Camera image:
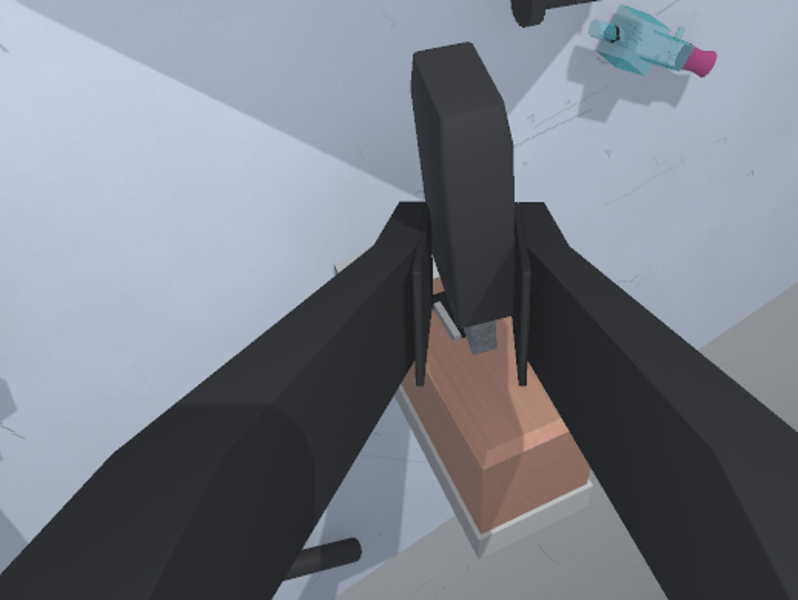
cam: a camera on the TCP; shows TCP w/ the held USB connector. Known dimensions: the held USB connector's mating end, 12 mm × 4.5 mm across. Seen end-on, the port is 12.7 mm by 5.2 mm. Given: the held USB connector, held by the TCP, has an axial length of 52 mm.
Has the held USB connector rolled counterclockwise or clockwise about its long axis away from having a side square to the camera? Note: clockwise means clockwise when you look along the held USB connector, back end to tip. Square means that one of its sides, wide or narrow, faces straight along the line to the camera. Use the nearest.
Counterclockwise
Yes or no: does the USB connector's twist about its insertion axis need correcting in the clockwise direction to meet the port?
No
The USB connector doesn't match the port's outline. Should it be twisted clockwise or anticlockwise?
anticlockwise
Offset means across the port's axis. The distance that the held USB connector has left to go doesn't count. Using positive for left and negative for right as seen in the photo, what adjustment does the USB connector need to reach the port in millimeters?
+4.6 mm
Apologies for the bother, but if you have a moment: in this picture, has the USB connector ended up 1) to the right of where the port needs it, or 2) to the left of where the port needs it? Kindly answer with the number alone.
1
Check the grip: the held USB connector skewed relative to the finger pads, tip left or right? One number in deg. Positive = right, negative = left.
3.1
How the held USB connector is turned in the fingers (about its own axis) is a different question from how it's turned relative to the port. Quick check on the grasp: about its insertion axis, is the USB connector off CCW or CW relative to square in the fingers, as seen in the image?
CCW
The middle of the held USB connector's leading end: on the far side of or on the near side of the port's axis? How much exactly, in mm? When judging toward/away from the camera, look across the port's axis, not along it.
Near side, 8.4 mm
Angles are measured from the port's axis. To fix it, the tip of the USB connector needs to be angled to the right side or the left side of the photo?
It needs to be angled to the left side.
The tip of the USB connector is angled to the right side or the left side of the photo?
It is angled to the right side.
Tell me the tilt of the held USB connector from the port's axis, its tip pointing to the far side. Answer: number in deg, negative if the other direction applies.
1.5
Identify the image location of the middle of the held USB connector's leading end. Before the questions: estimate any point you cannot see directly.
[475, 327]
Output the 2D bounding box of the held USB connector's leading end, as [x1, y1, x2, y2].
[455, 300, 497, 356]
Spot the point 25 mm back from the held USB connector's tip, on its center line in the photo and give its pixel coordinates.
[468, 227]
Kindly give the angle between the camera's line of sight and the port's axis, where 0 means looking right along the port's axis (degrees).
41.3°
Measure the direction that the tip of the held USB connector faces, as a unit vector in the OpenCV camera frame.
[0.04, 0.67, 0.74]
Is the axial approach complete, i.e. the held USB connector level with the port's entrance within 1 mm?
No
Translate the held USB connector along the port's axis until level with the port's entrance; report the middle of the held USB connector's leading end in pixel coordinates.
[475, 347]
